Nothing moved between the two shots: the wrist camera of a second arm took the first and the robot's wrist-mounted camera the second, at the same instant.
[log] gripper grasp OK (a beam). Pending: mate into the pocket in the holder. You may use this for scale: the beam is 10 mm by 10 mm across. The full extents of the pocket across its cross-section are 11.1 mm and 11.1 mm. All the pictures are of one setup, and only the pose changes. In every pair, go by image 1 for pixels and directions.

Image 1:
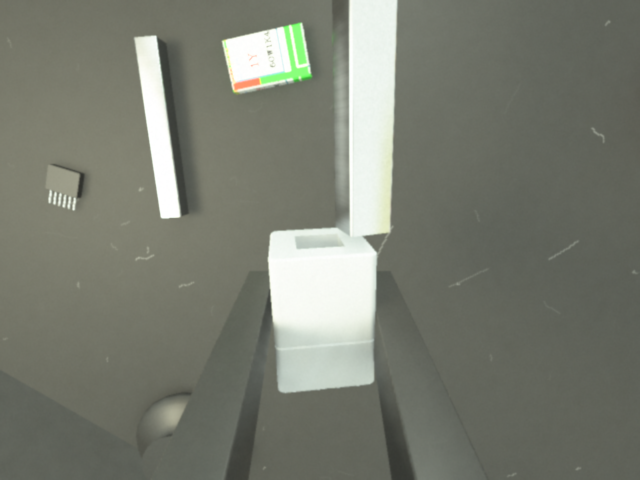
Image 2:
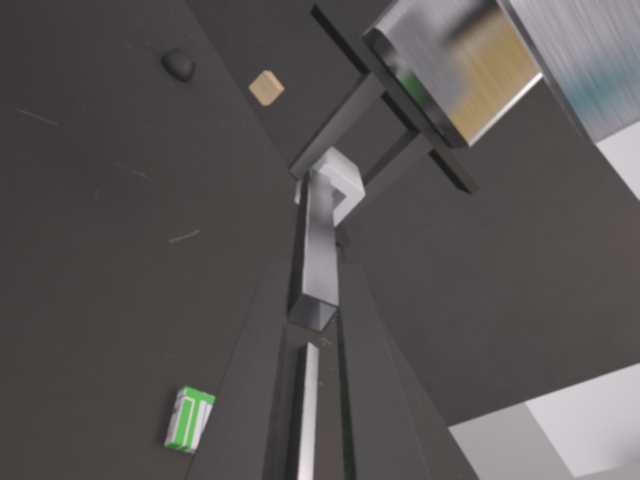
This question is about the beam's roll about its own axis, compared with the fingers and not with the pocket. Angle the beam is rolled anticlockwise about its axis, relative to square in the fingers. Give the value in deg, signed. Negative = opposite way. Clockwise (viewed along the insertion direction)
-25

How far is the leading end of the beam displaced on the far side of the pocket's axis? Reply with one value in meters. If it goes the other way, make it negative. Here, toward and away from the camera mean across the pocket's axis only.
-0.0010
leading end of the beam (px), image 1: [362, 229]
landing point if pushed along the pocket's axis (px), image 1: [361, 241]

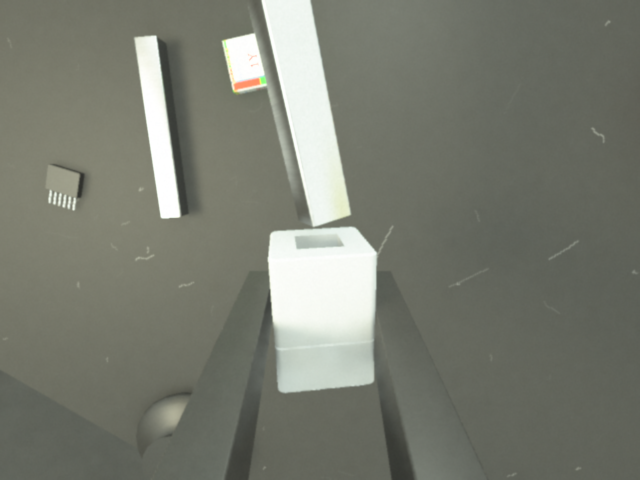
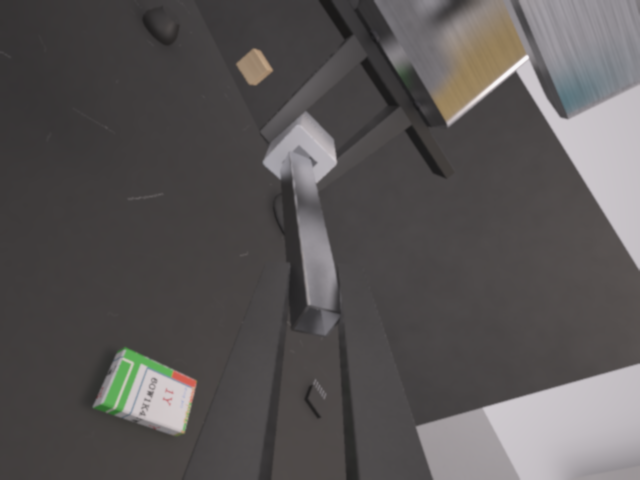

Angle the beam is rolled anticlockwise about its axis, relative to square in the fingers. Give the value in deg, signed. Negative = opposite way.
-26

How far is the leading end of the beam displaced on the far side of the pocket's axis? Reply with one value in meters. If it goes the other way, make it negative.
0.0006
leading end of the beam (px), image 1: [324, 217]
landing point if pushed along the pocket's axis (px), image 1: [324, 240]
